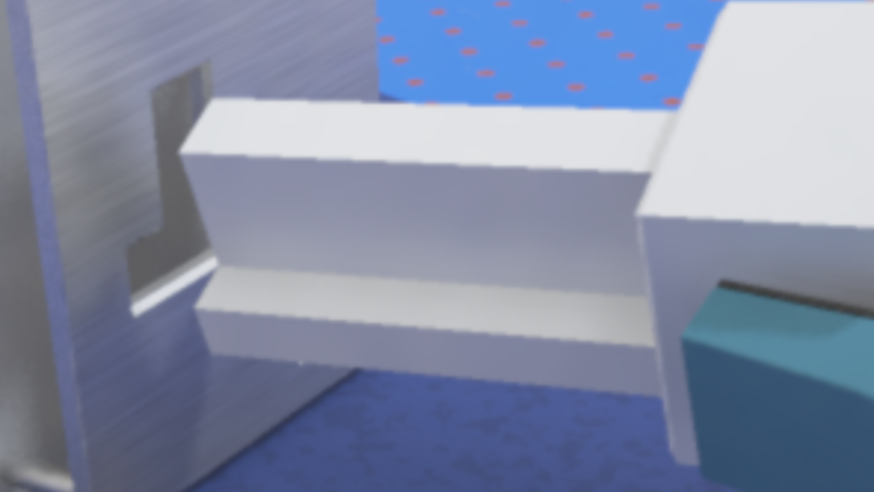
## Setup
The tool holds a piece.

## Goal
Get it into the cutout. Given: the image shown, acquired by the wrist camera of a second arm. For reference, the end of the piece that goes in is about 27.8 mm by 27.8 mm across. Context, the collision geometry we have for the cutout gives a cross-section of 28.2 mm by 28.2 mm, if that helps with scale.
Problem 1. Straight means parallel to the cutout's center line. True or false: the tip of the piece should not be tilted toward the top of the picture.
False

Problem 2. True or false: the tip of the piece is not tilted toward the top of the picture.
True

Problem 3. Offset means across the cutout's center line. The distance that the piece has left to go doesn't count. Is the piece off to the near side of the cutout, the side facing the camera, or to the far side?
near

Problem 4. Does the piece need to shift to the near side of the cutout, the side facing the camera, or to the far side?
far

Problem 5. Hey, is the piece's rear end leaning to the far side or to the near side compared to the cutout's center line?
far side

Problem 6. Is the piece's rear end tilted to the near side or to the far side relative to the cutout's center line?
far side

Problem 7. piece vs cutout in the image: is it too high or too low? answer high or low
low

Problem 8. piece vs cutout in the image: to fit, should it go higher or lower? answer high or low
high

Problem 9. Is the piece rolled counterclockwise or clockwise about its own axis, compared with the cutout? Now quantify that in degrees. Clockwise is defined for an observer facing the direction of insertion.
counterclockwise, 18°

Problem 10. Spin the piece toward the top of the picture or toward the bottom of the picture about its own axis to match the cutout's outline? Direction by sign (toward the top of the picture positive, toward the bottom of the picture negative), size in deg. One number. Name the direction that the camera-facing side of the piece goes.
18
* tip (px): (223,208)
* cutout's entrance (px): (190,178)
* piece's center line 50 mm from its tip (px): (582,228)
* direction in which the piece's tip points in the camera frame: [-0.87, -0.12, 0.47]
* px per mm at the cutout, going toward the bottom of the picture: 7.2
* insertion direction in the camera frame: [-0.78, -0.26, 0.57]
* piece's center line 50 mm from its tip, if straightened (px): (551,278)
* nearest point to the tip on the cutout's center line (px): (251,191)
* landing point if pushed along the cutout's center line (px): (162,194)
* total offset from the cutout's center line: 6 mm
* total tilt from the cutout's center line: 11°
